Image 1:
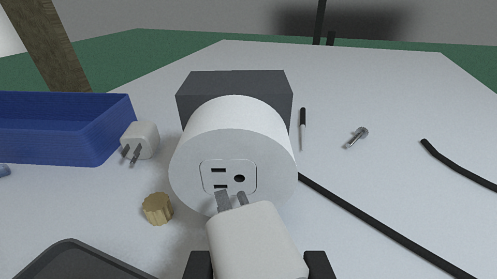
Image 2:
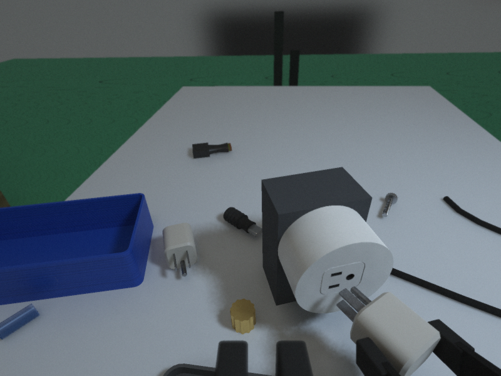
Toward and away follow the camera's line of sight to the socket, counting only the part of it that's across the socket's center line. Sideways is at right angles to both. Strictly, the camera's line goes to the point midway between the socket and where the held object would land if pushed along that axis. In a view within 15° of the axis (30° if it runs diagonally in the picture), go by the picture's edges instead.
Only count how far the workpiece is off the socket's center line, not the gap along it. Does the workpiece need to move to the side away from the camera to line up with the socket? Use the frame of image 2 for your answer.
No
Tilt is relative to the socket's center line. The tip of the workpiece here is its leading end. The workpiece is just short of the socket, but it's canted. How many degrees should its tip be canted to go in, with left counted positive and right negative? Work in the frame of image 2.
-17.3°
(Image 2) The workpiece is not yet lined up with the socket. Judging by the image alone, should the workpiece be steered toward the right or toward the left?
Toward the right
